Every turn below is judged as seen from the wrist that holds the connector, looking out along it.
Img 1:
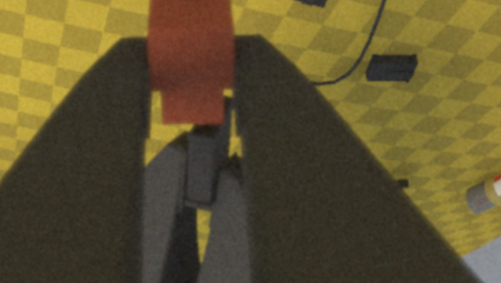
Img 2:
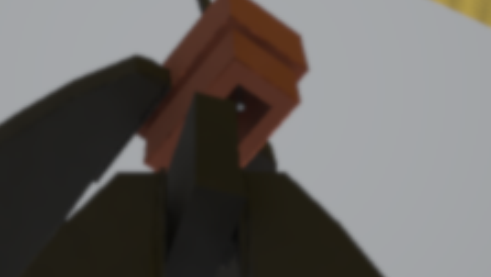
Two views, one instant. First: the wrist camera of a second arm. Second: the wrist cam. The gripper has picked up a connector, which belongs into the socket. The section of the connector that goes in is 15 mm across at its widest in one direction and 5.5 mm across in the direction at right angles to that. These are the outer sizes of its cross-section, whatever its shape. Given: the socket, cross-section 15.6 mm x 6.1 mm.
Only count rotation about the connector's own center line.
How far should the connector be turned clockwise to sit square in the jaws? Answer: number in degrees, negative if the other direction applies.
-17
